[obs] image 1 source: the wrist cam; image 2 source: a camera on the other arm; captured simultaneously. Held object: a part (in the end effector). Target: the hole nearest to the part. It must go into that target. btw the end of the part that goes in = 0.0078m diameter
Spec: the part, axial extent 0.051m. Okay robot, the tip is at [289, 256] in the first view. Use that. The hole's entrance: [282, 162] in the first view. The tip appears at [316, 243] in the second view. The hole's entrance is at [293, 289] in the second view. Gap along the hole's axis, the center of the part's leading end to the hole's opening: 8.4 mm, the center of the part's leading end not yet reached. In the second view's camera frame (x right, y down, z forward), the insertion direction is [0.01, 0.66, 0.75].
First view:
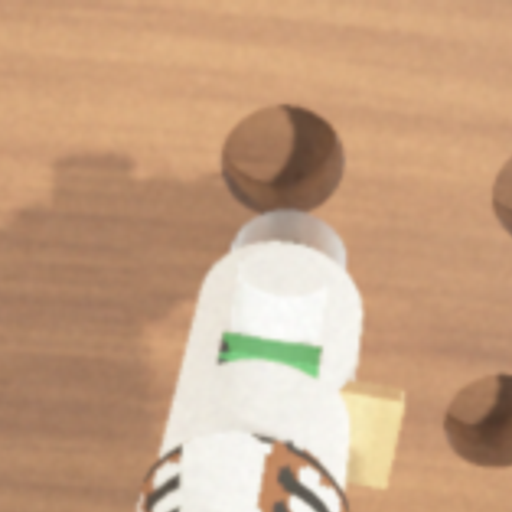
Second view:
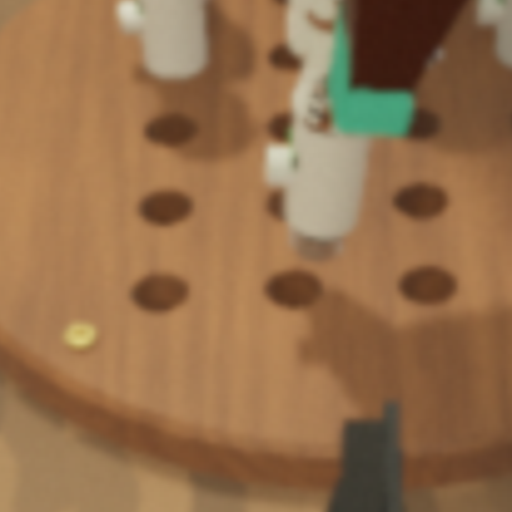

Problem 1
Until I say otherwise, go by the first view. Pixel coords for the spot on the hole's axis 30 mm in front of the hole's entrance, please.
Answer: [306, 360]
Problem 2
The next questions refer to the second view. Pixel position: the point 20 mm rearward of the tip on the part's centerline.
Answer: [330, 145]
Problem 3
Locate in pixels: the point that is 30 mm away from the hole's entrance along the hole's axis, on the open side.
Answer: [285, 126]
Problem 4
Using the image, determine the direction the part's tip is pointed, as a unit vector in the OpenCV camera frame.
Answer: [-0.12, 0.57, 0.82]
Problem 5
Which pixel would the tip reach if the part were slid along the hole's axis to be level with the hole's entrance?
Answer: [318, 286]
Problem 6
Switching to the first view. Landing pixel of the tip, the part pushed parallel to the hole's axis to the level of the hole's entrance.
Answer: [284, 208]
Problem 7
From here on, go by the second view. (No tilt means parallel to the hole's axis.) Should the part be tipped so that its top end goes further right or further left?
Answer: left
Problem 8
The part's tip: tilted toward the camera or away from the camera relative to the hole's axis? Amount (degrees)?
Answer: Away, 7°
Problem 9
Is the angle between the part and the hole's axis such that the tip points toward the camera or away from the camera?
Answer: Away
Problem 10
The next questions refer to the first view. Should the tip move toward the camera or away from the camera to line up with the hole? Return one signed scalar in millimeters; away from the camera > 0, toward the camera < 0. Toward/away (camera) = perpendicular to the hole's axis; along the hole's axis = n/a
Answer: -3.7
